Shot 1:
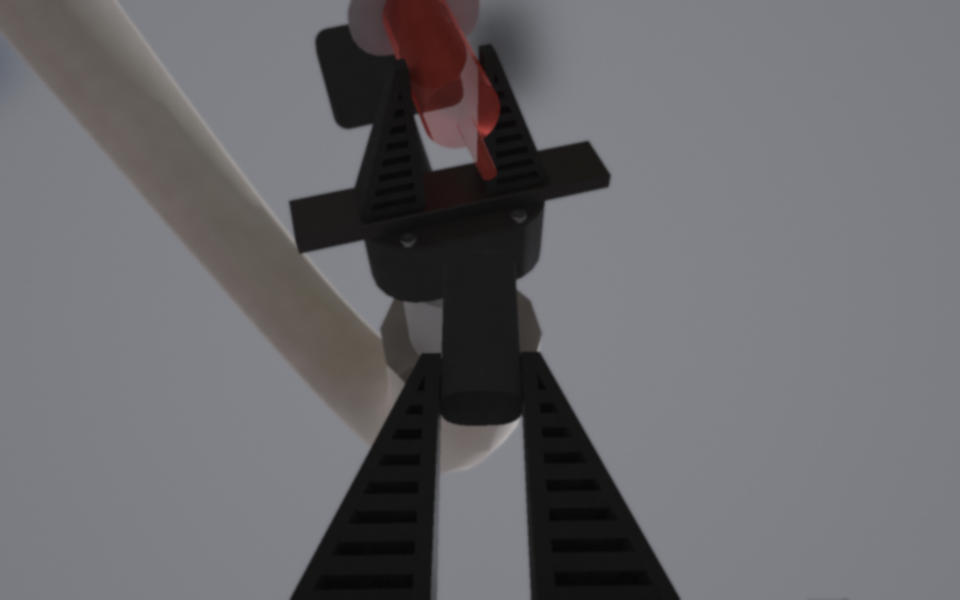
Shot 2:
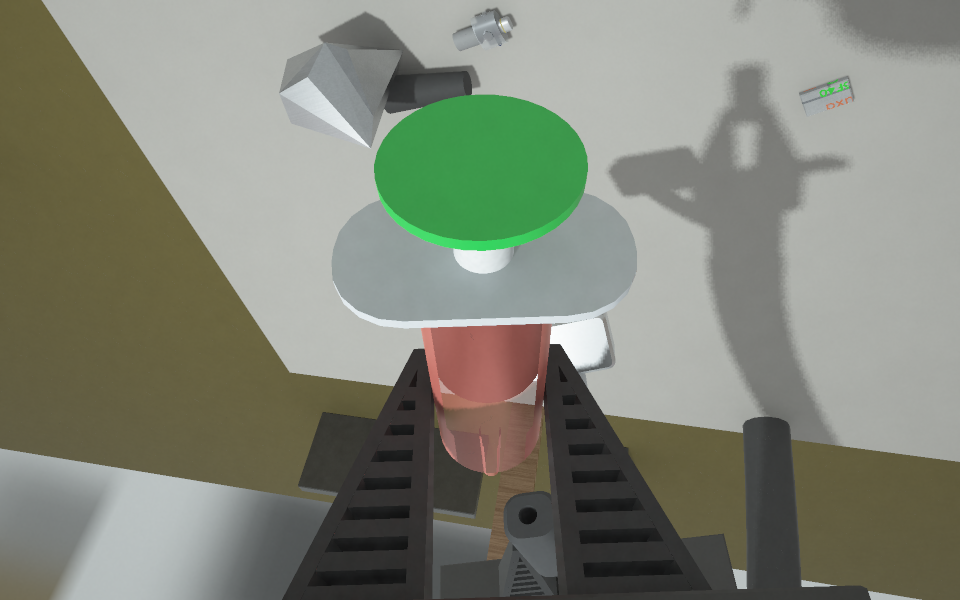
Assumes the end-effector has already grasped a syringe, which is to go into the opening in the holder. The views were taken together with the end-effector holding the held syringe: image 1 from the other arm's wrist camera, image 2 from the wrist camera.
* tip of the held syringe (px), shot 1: (489, 173)
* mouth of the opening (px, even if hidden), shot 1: (482, 267)
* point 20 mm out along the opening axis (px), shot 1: (481, 197)
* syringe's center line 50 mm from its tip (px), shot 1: (435, 57)
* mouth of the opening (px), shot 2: (527, 514)
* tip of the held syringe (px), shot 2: (491, 468)
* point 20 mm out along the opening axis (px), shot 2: (506, 485)
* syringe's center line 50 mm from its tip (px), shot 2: (487, 351)
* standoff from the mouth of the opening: 25 mm
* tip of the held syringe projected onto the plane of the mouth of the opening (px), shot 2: (520, 507)
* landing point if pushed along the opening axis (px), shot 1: (491, 260)

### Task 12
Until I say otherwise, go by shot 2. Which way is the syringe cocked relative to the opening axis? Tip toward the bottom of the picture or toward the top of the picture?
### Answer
up

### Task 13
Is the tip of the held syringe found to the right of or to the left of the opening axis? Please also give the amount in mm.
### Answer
left, 2 mm

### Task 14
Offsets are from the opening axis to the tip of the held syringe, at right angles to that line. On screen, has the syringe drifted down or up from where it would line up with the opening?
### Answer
Up

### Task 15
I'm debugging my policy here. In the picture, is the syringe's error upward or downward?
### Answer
Upward

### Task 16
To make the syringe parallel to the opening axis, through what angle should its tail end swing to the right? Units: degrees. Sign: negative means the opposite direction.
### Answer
-16.0

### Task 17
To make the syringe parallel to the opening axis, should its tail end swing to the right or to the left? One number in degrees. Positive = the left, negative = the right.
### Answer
16.0

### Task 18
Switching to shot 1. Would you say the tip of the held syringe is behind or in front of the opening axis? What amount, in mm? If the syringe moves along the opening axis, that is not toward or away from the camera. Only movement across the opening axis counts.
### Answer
in front, 2 mm

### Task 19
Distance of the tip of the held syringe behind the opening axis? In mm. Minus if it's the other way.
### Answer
-2
